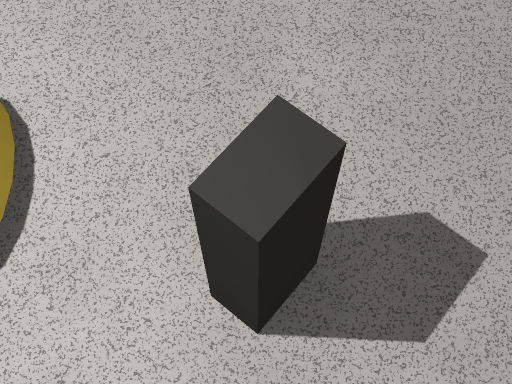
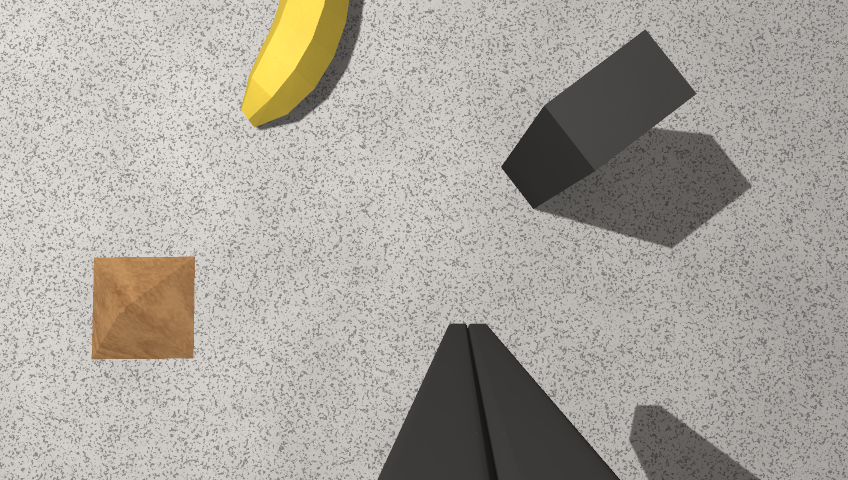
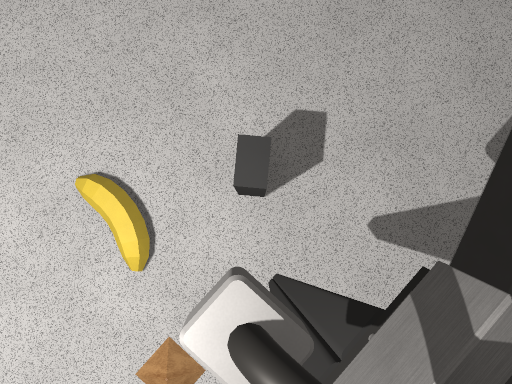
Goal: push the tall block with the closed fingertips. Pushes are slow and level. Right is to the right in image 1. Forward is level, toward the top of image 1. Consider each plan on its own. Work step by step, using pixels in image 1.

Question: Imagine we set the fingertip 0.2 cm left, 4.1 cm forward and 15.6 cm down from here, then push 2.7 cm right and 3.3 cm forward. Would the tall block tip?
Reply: Center of mass: (265, 233)
Path: (171, 375) to (237, 298)
The push is 1.6 cm up, and the edge of the base is 2.2 cm past the center of mass.
Tipping takes table friction over about 1.4, and most tables have less.
Answer: No

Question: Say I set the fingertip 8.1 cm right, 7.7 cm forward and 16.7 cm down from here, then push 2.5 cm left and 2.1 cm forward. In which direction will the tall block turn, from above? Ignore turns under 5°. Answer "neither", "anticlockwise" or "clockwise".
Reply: Center of mass: (265, 233)
Path: (363, 297) to (306, 254)
Looking along the push, its line passes 2.1 cm right of the center of mass.
Pushing on the right turns it counterclockwise.
Answer: anticlockwise

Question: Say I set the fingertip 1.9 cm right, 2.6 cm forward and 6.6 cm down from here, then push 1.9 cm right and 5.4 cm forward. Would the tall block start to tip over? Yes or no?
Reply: Center of mass: (265, 233)
Path: (207, 375) to (272, 201)
The push is 10.5 cm up, and the edge of the base is 2.5 cm past the center of mass.
Tipping takes table friction over about 0.2, and most tables have more.
Answer: Yes

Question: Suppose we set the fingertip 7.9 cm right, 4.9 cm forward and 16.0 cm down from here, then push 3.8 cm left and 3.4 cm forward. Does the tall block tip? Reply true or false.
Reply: Center of mass: (265, 233)
Path: (364, 357) to (274, 280)
The push is 1.1 cm up, and the edge of the base is 1.4 cm past the center of mass.
Tipping takes table friction over about 1.3, and most tables have less.
Answer: false
